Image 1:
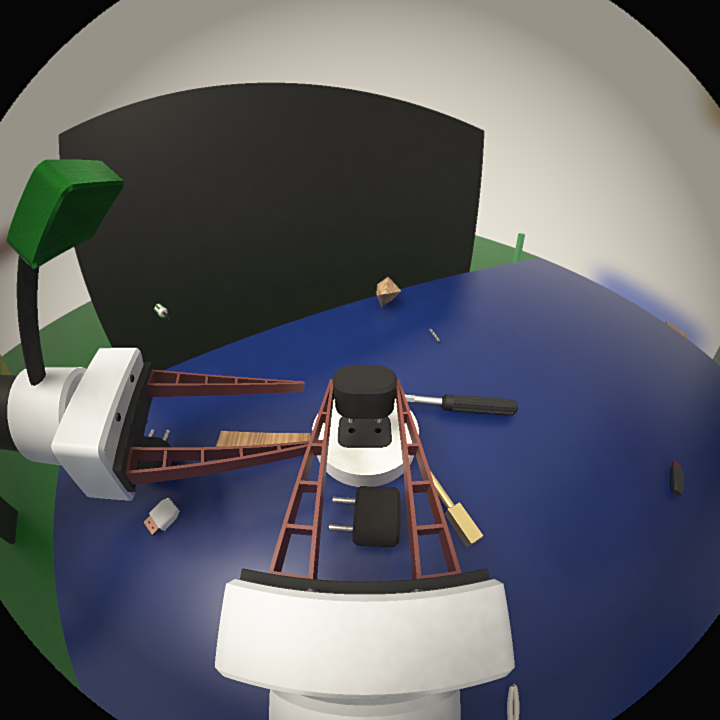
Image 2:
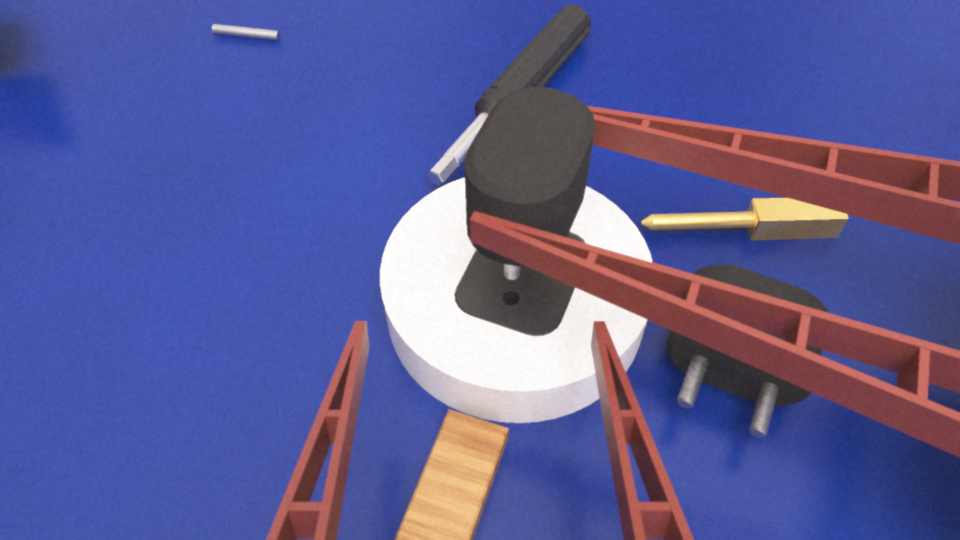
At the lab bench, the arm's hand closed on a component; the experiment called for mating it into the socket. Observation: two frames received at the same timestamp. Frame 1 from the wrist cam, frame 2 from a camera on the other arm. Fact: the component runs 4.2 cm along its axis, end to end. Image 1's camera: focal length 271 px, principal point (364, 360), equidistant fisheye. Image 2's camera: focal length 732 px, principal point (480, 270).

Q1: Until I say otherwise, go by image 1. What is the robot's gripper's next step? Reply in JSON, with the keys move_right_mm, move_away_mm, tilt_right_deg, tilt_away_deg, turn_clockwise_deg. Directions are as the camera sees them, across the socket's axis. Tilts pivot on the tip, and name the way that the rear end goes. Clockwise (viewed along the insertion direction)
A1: {"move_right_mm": 0.0, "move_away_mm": 0.0, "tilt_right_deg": 0, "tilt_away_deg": 0, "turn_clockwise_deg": 0}
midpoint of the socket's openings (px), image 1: (364, 430)
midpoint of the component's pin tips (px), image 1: (364, 421)
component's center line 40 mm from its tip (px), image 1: (364, 378)
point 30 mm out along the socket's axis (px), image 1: (364, 402)
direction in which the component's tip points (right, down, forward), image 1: [0.00, 0.79, 0.61]
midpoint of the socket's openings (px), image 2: (522, 271)
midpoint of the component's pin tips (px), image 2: (524, 248)
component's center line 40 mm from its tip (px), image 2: (531, 140)
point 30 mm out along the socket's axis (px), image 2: (527, 201)
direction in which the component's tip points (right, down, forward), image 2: [0.01, 0.60, 0.80]
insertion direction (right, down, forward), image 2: [0.01, 0.60, 0.80]
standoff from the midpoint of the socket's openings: 11 mm
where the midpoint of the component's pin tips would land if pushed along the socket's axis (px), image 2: (522, 271)
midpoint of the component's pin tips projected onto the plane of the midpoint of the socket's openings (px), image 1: (364, 430)
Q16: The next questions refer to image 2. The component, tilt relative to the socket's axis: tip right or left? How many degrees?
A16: 0°
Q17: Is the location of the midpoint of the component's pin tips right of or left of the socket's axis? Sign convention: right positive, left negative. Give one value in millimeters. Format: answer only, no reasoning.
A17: 0
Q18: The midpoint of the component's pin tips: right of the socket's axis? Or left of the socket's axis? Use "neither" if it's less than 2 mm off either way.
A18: neither
